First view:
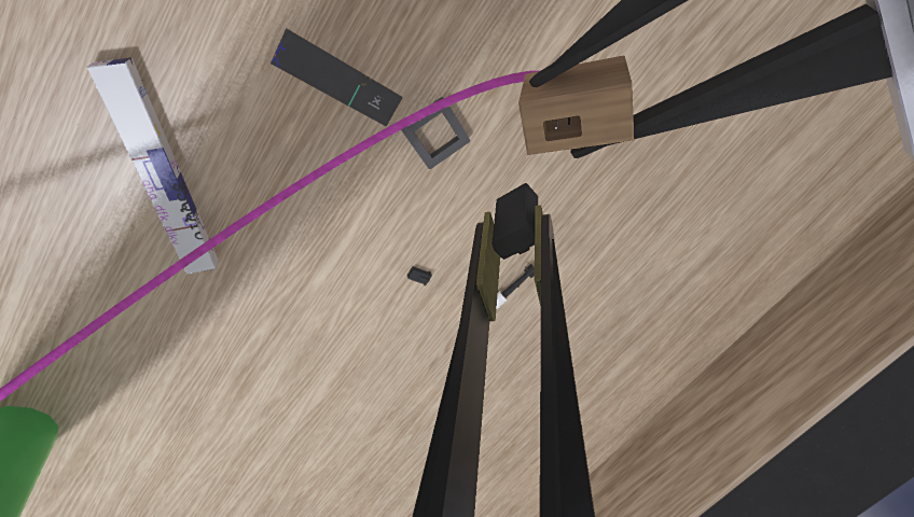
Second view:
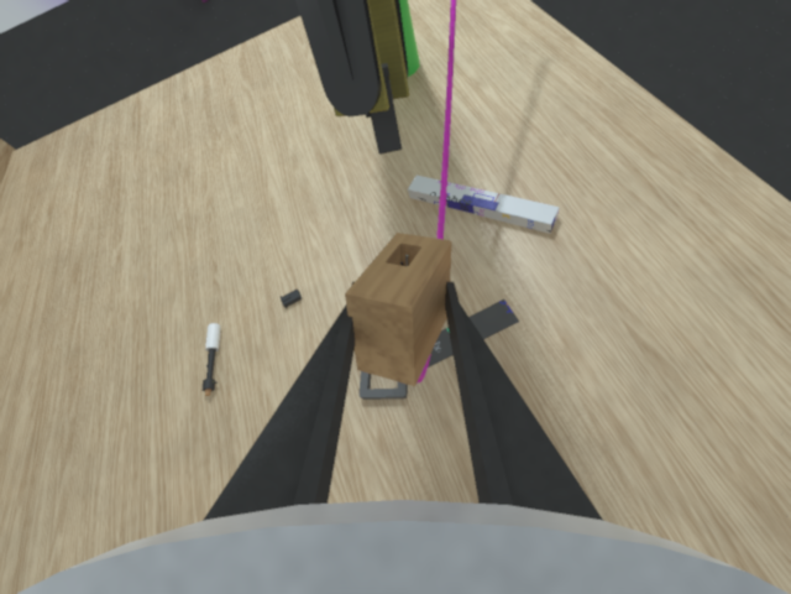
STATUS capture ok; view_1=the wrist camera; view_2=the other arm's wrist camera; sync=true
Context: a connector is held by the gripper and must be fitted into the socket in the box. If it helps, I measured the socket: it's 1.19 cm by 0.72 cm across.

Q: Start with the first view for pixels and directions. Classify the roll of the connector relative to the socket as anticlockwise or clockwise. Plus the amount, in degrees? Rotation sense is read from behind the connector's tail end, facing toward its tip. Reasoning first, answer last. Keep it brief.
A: Across its tip, its midline runs from (502, 206) to (532, 189)
Matched to the socket, that would run from (498, 200) to (535, 195)
So it's rolled about 25° anticlockwise
Answer: Anticlockwise, 25 degrees
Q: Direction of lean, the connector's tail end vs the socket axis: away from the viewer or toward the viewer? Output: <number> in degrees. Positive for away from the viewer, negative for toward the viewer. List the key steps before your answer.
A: Tip at (517, 197)
10 mm back along its center line: (515, 219)
If it were straight, that would be at (513, 215)
The difference has a component of 3.8 px away from the viewer
At about 2.89 px/mm, that's 3.8 / 2.89 = 1.3 mm
Its tail end leans asin(1.3 / 10) = 7° that way, so its tip points toward the viewer
Answer: 7
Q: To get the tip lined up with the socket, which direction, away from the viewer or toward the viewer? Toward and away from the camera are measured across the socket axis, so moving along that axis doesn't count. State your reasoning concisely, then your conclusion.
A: The first view: tip at (517, 197), socket at (562, 128)
The second view: tip at (390, 147), socket at (404, 254)
Let g be the gap along the axis, d the offset away from the first view's camera, and s the offset to the right in the first view
s ≈ -11.5 mm
In the first view it looks 20.2 mm out along the axis: 0.39 g + 0.92 d + 0.08 s = 20.2
In the second view it looks 30.6 mm out along the axis: 0.86 g + 0.31 d - 0.41 s = 30.6
Solving: g = 25.8 mm, d = 12.0 mm
Answer: Toward
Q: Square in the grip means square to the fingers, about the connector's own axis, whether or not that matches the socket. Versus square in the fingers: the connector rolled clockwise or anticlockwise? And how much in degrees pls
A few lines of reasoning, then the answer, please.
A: Across its tip, its midline runs from (502, 206) to (532, 189)
Square in the fingers, that would run from (498, 200) to (535, 195)
So it's rolled about 25° anticlockwise
Answer: Anticlockwise, 25 degrees
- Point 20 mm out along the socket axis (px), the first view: (561, 156)
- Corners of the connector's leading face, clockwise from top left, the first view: (495, 199), (526, 181), (539, 196), (508, 212)
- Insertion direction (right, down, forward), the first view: [0.19, -0.61, 0.77]
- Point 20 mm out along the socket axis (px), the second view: (400, 188)
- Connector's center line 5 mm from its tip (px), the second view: (386, 129)
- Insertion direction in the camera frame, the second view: [0.04, 0.80, 0.60]
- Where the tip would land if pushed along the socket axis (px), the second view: (395, 229)
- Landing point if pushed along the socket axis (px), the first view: (523, 159)
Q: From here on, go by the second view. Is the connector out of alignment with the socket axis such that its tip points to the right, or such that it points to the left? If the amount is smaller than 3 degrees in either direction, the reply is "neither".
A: Right
